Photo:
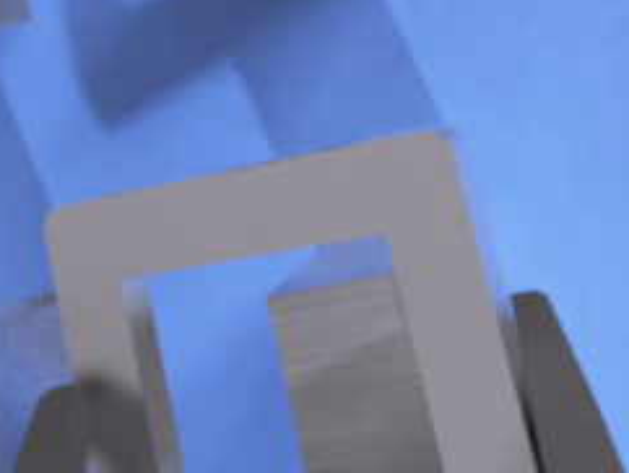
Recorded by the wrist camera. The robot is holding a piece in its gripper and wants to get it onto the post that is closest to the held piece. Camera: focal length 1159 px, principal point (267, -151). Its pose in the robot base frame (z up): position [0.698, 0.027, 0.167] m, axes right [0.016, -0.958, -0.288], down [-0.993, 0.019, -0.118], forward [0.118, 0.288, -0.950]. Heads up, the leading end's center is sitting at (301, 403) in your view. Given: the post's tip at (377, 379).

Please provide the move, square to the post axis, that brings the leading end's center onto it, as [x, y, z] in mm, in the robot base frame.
[1.1, -6.1, 0.0]
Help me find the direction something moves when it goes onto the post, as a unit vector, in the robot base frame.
[0.00, 0.00, -1.00]
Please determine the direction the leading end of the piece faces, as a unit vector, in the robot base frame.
[0.04, -0.17, -0.98]
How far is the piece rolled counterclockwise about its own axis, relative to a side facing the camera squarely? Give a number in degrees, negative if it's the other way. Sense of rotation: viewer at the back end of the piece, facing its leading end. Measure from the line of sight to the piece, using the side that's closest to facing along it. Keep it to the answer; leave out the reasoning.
-27
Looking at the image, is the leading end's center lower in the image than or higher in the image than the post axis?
Lower
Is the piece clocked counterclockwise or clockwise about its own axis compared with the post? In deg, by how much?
0°
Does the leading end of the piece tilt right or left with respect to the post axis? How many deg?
Right, 10°
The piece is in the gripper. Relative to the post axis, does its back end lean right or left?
Left
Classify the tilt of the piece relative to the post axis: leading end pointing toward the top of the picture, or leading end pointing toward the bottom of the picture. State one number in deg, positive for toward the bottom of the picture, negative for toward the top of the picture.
-2
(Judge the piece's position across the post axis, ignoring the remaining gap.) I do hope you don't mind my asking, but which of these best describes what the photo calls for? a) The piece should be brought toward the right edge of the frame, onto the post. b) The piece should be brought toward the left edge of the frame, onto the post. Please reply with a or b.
a
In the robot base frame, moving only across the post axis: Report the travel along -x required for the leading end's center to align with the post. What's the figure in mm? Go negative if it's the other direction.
-1.1
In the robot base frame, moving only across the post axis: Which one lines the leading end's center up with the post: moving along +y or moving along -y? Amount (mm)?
-y, 6.1 mm
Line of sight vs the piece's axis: 32°
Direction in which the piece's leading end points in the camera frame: [0.45, 0.07, 0.89]
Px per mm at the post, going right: 9.9
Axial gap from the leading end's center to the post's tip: 6.0 mm
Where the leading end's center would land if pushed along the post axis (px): (317, 383)
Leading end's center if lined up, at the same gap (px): (364, 399)
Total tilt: 10°
